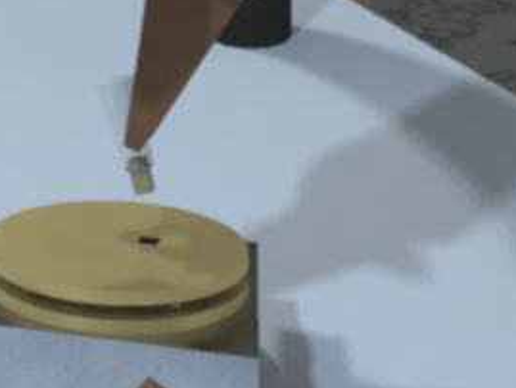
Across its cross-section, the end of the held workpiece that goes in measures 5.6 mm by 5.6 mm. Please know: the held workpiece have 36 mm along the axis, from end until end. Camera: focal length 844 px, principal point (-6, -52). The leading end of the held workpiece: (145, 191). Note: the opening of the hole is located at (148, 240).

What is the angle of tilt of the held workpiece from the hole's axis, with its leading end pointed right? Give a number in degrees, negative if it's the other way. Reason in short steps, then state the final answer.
Leading end at (145, 191)
30 mm back along its center line: (121, 98)
If it were straight, that would be at (144, 96)
The difference has a component of 23.4 px left
At about 3.2 px/mm, that's 23.4 / 3.2 = 7.3 mm
Its tail end leans asin(7.3 / 30) = 14° that way, so its leading end points right
So: 14

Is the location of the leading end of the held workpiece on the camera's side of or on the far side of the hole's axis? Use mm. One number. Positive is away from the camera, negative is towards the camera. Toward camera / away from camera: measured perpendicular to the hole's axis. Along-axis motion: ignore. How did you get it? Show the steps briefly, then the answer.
Leading end at (145, 191), hole at (148, 240)
Gap along the axis ≈ 14.7 mm
Pushed straight in, it lands at (145, 238)
Its miss has a component of 2.1 px away from the camera
Scale that way ≈ 1.09 px/mm
Offset = 2.1 / 1.09 = 1.9 mm
So: 1.9

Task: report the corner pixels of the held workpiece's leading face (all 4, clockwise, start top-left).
(138, 190), (155, 187), (152, 193), (135, 195)

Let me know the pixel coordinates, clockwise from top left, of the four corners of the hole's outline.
(139, 236), (159, 238), (157, 245), (137, 243)

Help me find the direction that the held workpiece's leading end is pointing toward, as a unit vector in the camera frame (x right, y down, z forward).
[0.25, 0.97, -0.05]
